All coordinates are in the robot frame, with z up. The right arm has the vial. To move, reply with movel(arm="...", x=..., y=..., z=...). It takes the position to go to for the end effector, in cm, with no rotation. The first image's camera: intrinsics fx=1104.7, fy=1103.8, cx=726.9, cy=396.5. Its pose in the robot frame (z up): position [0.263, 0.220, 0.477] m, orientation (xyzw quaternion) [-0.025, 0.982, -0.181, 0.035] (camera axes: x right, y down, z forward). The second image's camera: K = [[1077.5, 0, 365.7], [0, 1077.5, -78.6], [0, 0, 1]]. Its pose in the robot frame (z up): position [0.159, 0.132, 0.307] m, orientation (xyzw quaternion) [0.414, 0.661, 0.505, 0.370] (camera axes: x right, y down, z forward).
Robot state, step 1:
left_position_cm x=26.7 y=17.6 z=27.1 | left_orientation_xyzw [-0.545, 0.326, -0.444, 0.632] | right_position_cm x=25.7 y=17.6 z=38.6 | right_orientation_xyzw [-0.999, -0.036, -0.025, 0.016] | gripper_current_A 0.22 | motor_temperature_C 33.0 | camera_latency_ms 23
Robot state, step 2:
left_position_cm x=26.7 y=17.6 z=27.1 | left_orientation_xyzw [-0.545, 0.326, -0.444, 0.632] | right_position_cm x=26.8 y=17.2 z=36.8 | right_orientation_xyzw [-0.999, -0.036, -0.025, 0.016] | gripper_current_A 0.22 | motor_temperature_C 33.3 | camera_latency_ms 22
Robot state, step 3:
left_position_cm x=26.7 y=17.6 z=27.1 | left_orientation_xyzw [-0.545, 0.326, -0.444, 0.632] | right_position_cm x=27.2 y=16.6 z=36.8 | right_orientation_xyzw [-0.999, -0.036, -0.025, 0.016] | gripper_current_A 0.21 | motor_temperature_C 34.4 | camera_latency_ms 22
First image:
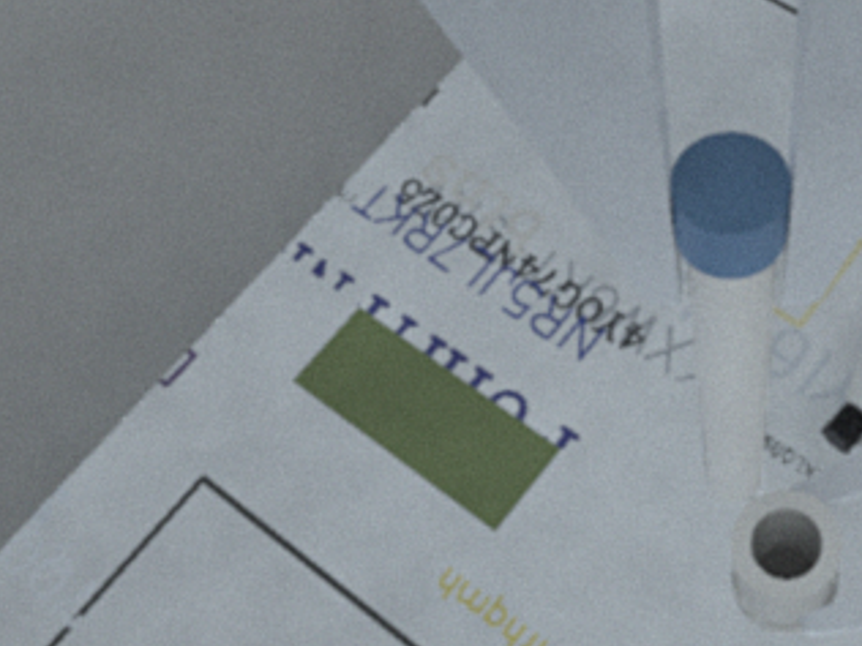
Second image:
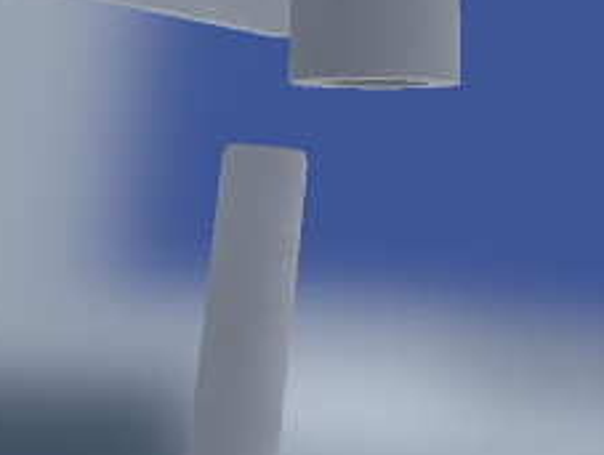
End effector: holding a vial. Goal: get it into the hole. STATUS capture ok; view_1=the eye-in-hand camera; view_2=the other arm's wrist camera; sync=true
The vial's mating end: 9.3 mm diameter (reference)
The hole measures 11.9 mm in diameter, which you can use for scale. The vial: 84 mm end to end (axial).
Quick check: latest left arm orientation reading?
[-0.545, 0.326, -0.444, 0.632]

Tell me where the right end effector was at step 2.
x=26.8 y=17.2 z=36.8

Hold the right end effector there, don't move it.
movel(arm="right", x=27.2, y=16.6, z=36.8)
